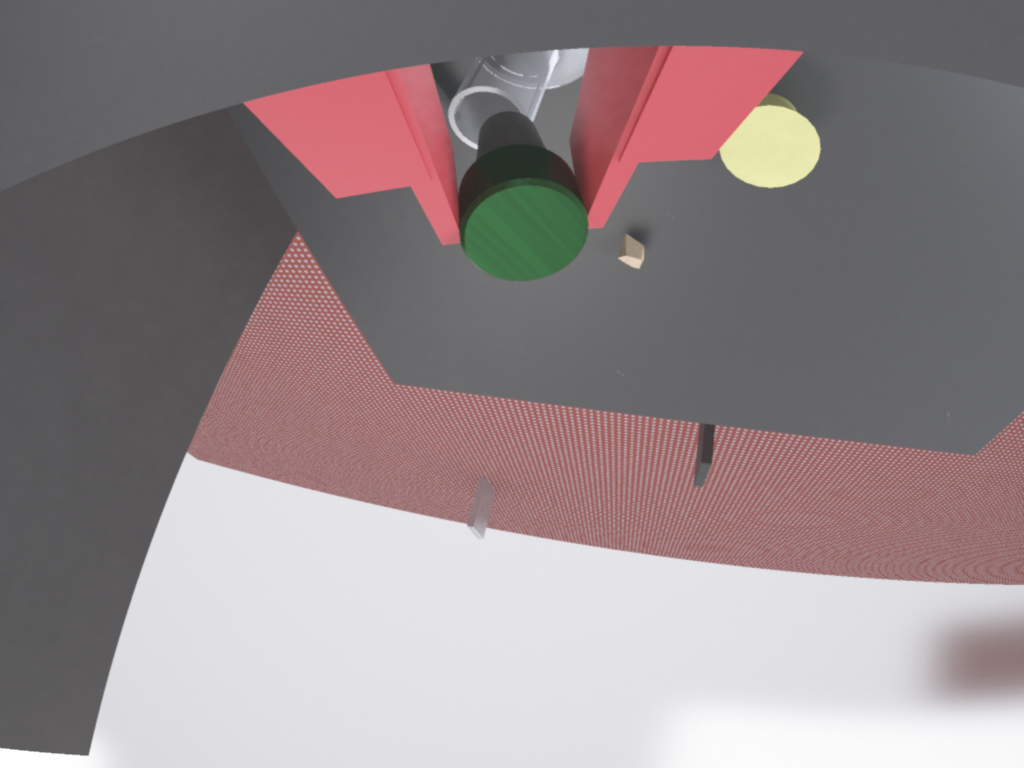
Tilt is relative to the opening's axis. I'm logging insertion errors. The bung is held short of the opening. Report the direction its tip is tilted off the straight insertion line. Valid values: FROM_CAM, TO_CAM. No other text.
FROM_CAM

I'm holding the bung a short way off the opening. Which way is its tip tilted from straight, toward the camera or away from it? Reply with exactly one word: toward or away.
away

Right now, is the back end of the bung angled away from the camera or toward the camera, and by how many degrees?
Toward the camera, 16 degrees

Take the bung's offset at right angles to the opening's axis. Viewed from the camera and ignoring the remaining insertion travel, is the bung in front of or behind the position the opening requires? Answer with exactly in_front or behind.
in_front

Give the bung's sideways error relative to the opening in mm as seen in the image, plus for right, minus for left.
+6 mm

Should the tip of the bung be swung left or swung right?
It should be swung right.

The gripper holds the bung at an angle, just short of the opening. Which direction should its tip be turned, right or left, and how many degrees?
Right, 14 degrees
